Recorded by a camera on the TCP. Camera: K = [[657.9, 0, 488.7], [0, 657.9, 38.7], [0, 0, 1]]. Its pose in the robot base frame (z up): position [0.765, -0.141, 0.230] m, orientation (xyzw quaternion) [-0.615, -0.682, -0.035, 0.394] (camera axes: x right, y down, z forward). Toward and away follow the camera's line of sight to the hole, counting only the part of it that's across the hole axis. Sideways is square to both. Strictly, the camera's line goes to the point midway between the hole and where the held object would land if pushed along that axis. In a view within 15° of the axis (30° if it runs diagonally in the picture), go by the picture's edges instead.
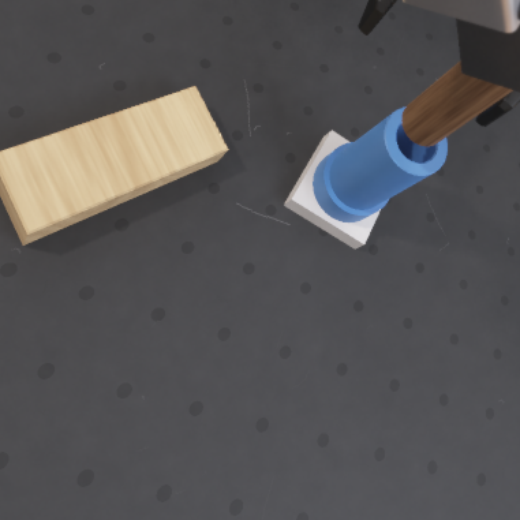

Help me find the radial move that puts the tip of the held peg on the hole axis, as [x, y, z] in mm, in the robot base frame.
[-1.7, 7.2, 0.0]
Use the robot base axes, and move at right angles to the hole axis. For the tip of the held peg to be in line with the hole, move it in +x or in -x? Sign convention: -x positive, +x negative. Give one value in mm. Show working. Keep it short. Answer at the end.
Move down in the image ≈ 3.1 mm, along [0.78, 0.62, 0.00]
Move away from the camera ≈ 6.7 mm, along [-0.62, 0.78, 0.00]
x: 3.1 × 0.78 + 6.7 × -0.62 = -1.7 mm
So: 1.7
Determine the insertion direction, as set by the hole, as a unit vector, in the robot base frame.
[0.00, 0.00, -1.00]
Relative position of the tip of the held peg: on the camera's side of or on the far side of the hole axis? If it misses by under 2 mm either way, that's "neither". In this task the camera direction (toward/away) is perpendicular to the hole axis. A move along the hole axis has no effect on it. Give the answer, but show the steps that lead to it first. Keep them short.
Leading end at x=421, y=125, hole at x=417, y=140
Gap along the axis ≈ 14.5 mm
Pushed straight in, it lands at x=397, y=141
Its miss has a component of 17.7 px towards the camera
Scale that way ≈ 2.63 px/mm
Offset = 17.7 / 2.63 = 6.7 mm
So: Camera's side
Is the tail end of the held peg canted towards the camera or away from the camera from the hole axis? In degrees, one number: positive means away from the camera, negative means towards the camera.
-3
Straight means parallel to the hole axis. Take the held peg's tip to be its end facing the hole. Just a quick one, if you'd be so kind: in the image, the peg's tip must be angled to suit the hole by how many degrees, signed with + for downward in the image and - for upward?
-2°
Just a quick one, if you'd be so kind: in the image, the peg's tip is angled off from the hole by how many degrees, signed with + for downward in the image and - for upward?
+2°
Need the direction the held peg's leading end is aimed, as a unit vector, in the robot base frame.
[-0.01, 0.06, -1.00]
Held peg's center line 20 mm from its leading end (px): x=454, y=99
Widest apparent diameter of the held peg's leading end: 37 px
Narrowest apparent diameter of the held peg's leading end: 31 px
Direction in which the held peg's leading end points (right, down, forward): [-0.53, 0.45, 0.72]
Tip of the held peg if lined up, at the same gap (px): x=441, y=124
